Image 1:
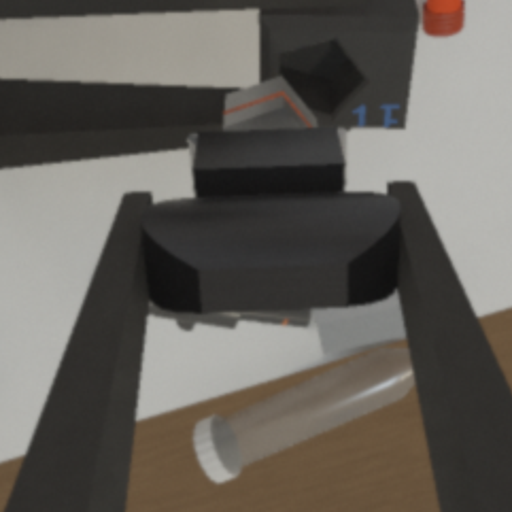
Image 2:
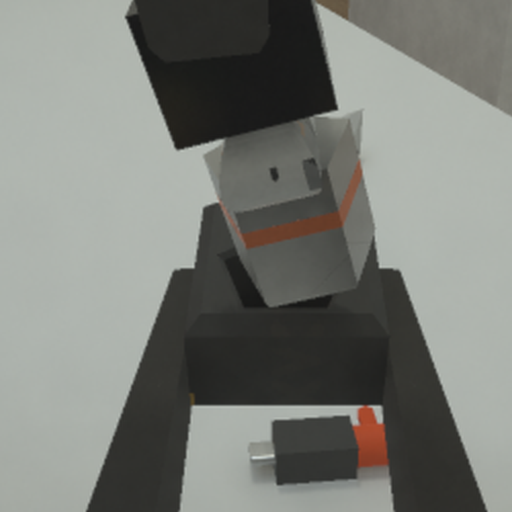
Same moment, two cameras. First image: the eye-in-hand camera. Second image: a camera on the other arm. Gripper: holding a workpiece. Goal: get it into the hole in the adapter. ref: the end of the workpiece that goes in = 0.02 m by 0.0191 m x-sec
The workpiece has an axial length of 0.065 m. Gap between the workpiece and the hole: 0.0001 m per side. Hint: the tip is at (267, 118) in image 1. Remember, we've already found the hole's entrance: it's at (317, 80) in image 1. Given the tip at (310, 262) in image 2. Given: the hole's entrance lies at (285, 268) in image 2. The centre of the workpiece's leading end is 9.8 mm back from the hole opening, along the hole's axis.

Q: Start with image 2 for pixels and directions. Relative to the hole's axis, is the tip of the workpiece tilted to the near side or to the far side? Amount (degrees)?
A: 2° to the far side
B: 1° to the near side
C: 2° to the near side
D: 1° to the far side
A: C
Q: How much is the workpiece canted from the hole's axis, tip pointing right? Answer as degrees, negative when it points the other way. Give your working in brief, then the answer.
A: Tip at (310, 262)
20 mm back along its center line: (272, 138)
If it were straight, that would be at (312, 137)
The difference has a component of 40.1 px left
At about 7.9 px/mm, that's 40.1 / 7.9 = 5.1 mm
Its rear end leans asin(5.1 / 20) = 15° that way, so its tip points right
Answer: 15
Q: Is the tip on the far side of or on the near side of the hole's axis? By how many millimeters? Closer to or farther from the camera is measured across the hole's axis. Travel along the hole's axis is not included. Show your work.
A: Image 2: tip at (310, 262), hole at (285, 268)
Image 1: tip at (267, 118), hole at (317, 80)
Let g be the gap along the axis, d the offset away from image 2's camera, and s the offset to the right in image 2
s ≈ 3.6 mm
In image 2 it looks 0.8 mm out along the axis: 0.79 g + 0.62 d - 0.01 s = 0.8
In image 1 it looks -11.3 mm across the axis (right is positive): 1.0 d - 0.09 s = -11.3
Solving: g = 9.7 mm, d = -11.0 mm
Answer: Near side, 11.0 mm
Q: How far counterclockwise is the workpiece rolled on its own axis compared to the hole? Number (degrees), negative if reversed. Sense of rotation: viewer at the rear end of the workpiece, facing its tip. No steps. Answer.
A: 2
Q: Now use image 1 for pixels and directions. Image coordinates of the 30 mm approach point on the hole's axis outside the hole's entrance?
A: (321, 167)
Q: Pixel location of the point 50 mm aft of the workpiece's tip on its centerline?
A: (271, 236)
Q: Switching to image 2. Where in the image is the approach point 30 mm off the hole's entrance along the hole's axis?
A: (285, 96)
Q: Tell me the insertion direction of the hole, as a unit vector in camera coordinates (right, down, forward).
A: [0.00, 0.80, 0.60]
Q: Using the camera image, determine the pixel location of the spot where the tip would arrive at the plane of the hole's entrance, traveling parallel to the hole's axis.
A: (308, 314)
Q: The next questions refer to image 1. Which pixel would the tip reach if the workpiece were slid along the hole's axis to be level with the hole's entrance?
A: (268, 92)
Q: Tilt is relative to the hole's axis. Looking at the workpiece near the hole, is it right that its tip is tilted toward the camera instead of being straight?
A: No
